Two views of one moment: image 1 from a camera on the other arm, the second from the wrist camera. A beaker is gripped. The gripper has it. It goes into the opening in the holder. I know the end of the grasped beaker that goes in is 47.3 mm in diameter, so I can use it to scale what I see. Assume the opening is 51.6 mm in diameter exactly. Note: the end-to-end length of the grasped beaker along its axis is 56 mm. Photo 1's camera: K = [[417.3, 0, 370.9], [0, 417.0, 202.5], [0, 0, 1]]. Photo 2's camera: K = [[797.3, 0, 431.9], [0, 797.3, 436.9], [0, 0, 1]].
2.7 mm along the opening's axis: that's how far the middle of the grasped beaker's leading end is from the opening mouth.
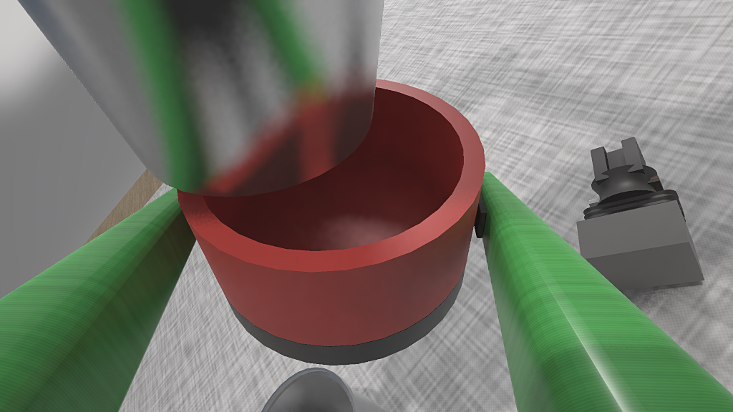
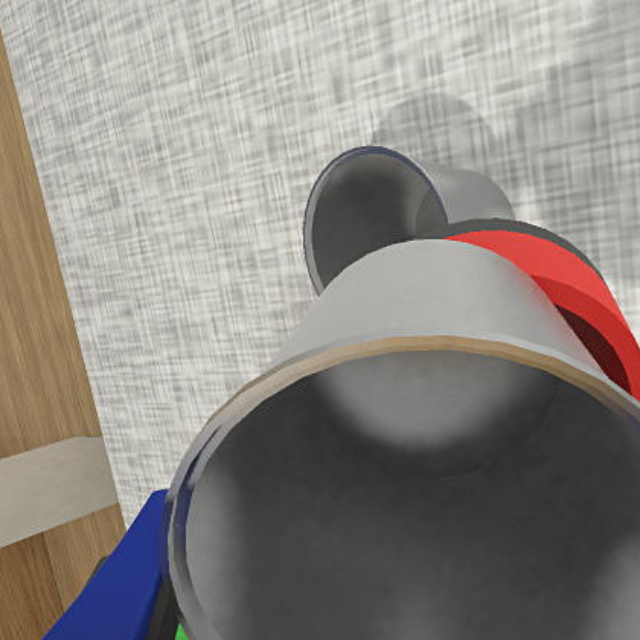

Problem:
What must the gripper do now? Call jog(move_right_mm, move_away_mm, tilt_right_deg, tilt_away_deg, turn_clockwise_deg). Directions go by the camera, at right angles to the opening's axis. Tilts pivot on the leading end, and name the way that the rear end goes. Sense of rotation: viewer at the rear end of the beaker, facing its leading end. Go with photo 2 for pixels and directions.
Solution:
jog(10.6, 13.8, 0, 0, 0)
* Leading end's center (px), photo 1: [259, 118]
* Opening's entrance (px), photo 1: [332, 149]
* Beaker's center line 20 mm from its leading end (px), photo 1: [232, 21]
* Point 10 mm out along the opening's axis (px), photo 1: [326, 105]
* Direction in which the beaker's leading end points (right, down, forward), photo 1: [0.04, 0.71, 0.70]
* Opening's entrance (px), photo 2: [495, 422]
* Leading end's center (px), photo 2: [433, 369]
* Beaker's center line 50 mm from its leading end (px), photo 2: [432, 551]
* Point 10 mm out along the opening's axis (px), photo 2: [499, 451]
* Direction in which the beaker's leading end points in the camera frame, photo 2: [0.00, -0.53, 0.85]
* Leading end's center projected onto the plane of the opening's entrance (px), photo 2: [433, 362]
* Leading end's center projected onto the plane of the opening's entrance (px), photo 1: [262, 129]

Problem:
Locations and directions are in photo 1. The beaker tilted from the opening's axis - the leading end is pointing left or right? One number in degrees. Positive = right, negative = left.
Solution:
0.4

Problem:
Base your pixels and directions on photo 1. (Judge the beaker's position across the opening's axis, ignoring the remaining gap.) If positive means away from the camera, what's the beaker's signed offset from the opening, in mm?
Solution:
+11.3 mm

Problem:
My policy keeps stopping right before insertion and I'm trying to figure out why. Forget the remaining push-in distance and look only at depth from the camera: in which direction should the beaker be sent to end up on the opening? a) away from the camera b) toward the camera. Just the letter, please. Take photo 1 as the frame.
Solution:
b
